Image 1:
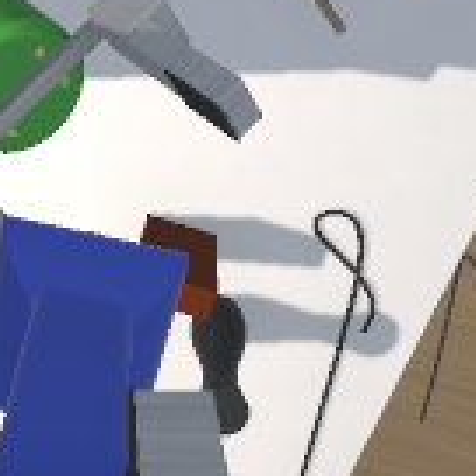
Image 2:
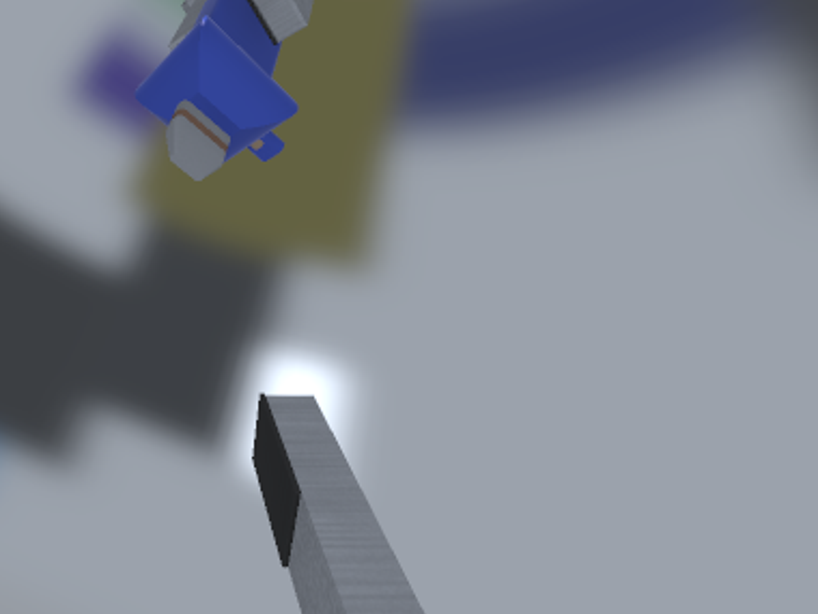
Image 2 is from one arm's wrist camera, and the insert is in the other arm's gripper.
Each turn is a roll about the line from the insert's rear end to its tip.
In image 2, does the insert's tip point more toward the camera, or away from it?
Toward
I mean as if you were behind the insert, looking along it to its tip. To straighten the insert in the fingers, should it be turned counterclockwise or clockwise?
Counterclockwise
